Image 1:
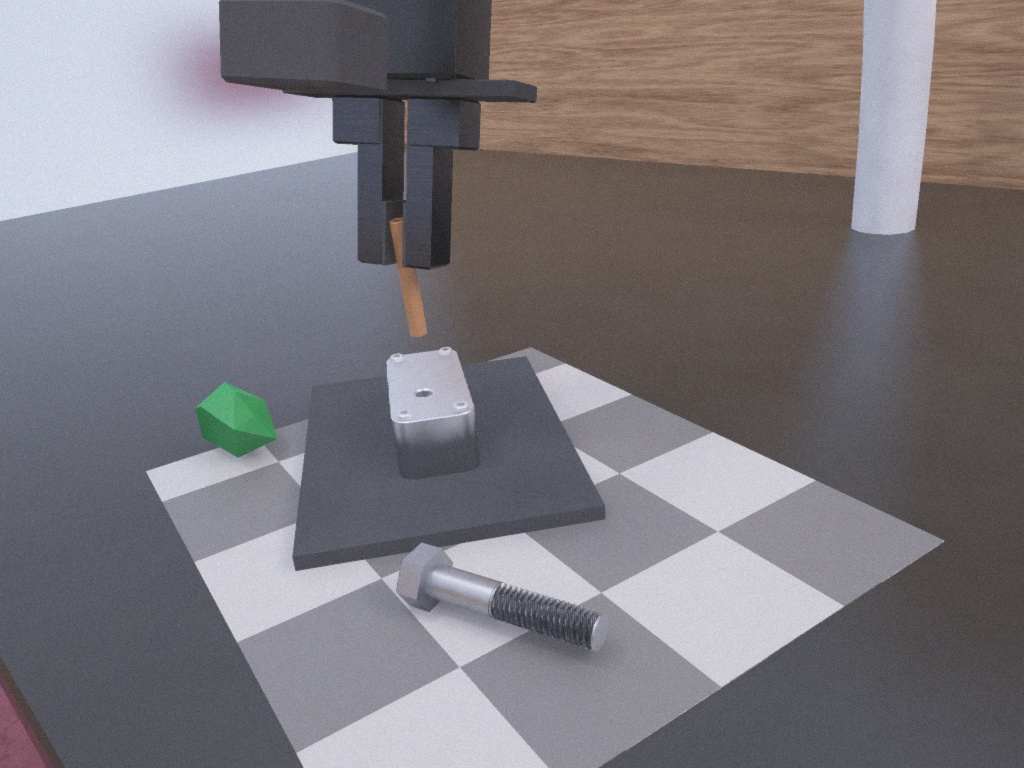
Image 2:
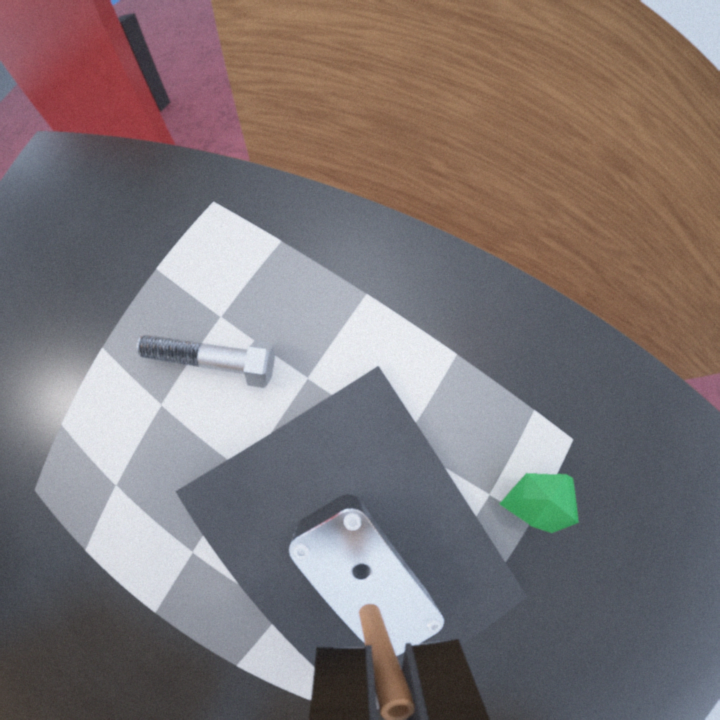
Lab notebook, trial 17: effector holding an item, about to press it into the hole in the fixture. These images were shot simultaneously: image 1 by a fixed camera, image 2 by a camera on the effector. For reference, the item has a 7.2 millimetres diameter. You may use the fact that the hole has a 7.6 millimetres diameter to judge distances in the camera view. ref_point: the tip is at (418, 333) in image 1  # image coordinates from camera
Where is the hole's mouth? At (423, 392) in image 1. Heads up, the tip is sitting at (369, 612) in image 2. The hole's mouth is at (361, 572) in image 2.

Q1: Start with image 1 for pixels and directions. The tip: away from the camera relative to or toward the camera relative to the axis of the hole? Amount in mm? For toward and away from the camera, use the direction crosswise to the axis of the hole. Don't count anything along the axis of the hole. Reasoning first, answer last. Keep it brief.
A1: Image 1: tip at (418, 333), hole at (423, 392)
Image 2: tip at (369, 612), hole at (361, 572)
Let g be the gap along the axis, d the offset away from image 1's camera, and s the offset to the right in image 1
s ≈ 1.2 mm
In image 1 it looks 25.2 mm out along the axis: 0.91 g + 0.41 d = 25.2
In image 2 it looks 14.4 mm out along the axis: 0.45 g + 0.83 d + 0.33 s = 14.4
Solving: g = 26.6 mm, d = 2.5 mm
Answer: 2.5 mm away
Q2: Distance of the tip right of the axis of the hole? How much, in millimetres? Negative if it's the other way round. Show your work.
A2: Tip at (418, 333), hole at (423, 392)
Gap along the axis ≈ 26.4 mm
Pushed straight in, it lands at (426, 390)
Its miss has a component of 2.8 px right
Scale that way ≈ 2.31 px/mm
Offset = 2.8 / 2.31 = 1.2 mm
Answer: 1.2
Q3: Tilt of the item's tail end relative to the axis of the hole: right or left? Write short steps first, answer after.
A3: Tip at (418, 333)
30 mm back along its center line: (406, 266)
If it were straight, that would be at (409, 264)
The difference has a component of 3.2 px left
At about 2.47 px/mm, that's 3.2 / 2.47 = 1.3 mm
Its tail end leans asin(1.3 / 30) = 2° that way, so its tip points right
Answer: left
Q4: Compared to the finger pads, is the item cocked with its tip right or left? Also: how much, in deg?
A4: 4° right
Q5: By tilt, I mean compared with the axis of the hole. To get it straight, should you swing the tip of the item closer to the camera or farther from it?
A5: closer
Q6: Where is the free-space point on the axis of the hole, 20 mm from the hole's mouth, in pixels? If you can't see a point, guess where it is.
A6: (417, 350)
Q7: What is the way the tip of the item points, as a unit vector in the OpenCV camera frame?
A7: [0.11, 0.88, 0.46]
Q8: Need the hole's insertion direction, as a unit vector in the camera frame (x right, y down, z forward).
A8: [0.08, 0.91, 0.41]
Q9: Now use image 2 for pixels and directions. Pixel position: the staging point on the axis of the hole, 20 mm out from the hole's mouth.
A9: (366, 596)
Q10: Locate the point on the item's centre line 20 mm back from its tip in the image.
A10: (378, 643)
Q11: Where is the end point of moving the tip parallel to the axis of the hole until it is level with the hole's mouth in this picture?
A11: (362, 578)
